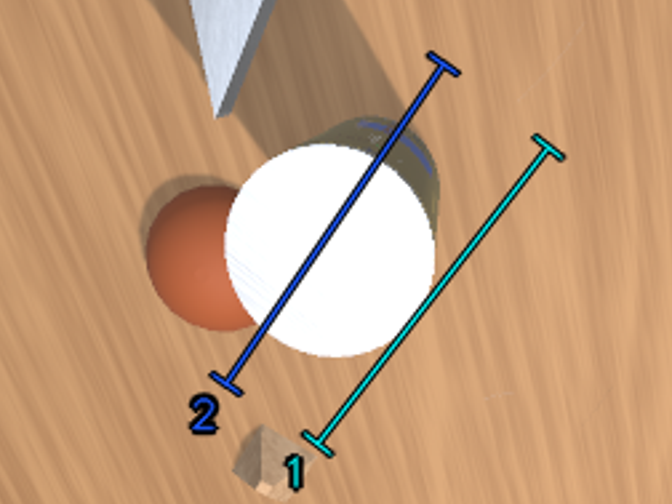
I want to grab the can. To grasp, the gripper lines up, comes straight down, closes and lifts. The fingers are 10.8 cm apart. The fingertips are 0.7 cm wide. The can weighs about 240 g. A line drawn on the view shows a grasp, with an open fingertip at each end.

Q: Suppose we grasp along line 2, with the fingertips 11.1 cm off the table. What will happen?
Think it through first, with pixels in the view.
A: Open fingertips: (226, 384) and (443, 64)
Way in: clear.
The fingers overlap it by 2.3 cm from their tips.
Width at the pads: 5.2 cm
Once gripped, the pads press on it head-on.
Weight: about 240 g
Center of mass: (355, 215), 0.4 cm horizontally from the middle of where it's gripped
The pads can hold that.
Answer: It's held firmly, and lifts cleanly.
